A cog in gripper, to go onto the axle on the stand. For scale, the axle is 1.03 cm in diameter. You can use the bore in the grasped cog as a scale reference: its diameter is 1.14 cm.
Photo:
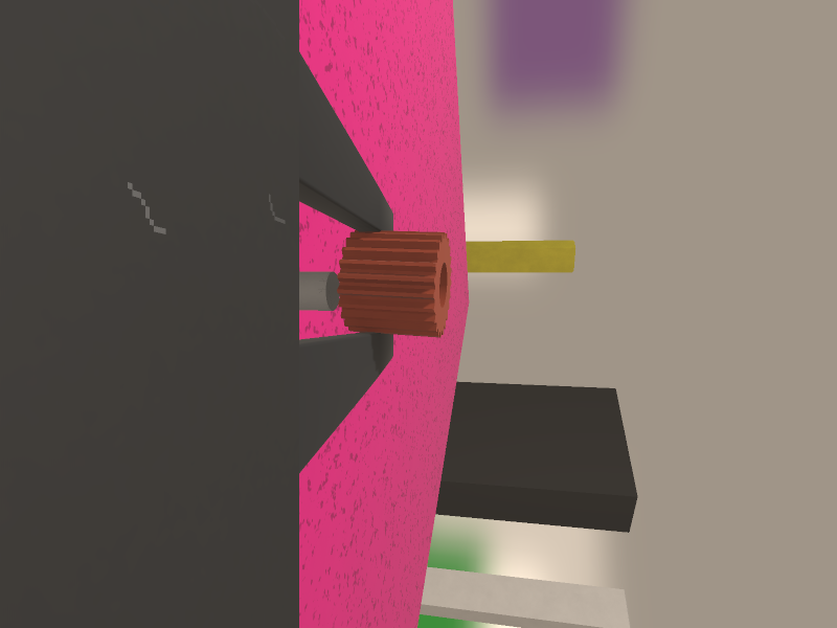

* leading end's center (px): (355, 281)
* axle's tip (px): (333, 291)
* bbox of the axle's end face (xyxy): [325, 271, 340, 310]
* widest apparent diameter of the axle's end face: 39 px
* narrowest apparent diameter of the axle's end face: 14 px
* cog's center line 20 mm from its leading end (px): (432, 284)
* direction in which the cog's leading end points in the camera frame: [-0.98, -0.06, 0.21]
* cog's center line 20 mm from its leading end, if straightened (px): (432, 281)
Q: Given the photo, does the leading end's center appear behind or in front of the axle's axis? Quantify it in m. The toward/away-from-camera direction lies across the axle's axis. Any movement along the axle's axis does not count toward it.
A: in front, 0.0015 m
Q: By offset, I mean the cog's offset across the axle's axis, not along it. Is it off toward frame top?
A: Yes
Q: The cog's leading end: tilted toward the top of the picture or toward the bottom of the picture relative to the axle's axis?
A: up
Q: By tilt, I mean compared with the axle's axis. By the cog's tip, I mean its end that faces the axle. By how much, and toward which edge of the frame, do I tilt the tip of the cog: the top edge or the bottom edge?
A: 2° toward the bottom edge
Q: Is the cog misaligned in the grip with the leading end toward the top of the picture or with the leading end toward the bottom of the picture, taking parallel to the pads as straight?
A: up
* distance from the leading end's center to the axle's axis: 0.0030 m
